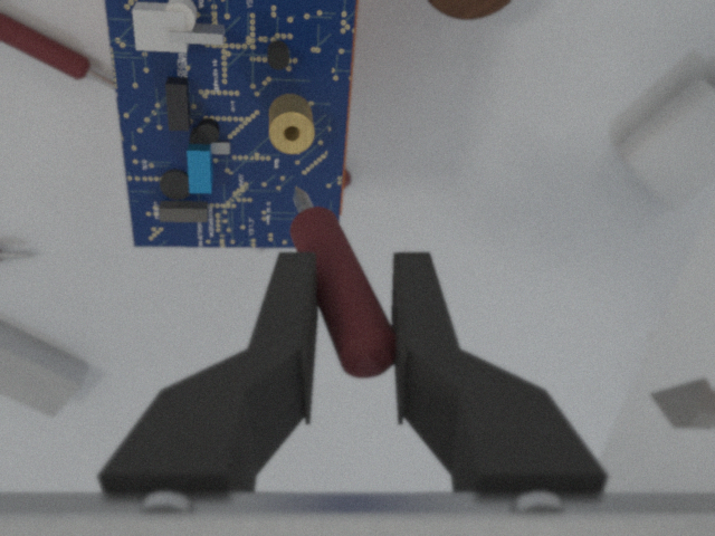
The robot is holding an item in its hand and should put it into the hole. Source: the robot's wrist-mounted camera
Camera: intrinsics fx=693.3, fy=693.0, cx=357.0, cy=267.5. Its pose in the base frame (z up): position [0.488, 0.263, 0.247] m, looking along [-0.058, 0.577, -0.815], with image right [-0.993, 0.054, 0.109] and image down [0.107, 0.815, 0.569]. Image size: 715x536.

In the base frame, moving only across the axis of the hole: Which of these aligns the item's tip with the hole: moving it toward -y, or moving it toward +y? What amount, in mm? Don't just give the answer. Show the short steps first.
Move to the right ≈ 0.0 mm, along [-1.00, 0.04, 0.00]
Move further from the camera ≈ -5.6 mm, along [0.04, 1.00, 0.00]
y: 0.0 × 0.04 + -5.6 × 1.0 = -5.6 mm
Answer: 5.6 mm -y
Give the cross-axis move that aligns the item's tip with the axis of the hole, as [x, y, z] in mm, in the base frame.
[-0.2, -5.6, 0.0]
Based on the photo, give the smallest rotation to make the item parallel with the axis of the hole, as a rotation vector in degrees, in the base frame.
[1, 10, 0]
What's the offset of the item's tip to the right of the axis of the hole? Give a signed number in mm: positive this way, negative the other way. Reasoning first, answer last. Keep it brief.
Tip at (296, 187), hole at (291, 134)
Gap along the axis ≈ 13.2 mm
Pushed straight in, it lands at (293, 158)
Its miss has a component of 0.1 px to the right
Scale that way ≈ 4.71 px/mm
Offset = 0.1 / 4.71 = 0.0 mm
Answer: 0.0
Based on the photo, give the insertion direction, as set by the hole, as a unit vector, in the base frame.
[0.00, 0.00, -1.00]
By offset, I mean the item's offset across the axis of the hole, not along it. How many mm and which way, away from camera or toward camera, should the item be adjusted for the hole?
5.6 mm toward the camera.
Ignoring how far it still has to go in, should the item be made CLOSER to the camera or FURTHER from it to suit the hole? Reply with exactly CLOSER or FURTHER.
CLOSER
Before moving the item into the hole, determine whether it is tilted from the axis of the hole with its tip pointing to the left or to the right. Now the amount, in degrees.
10° left
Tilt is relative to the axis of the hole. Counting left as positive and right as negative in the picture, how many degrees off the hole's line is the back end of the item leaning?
-10°
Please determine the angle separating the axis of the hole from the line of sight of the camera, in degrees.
24
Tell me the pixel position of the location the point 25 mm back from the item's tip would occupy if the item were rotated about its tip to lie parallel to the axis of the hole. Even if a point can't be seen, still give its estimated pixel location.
(301, 257)
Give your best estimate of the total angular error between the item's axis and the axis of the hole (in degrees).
10
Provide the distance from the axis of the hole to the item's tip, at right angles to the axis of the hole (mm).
5.6
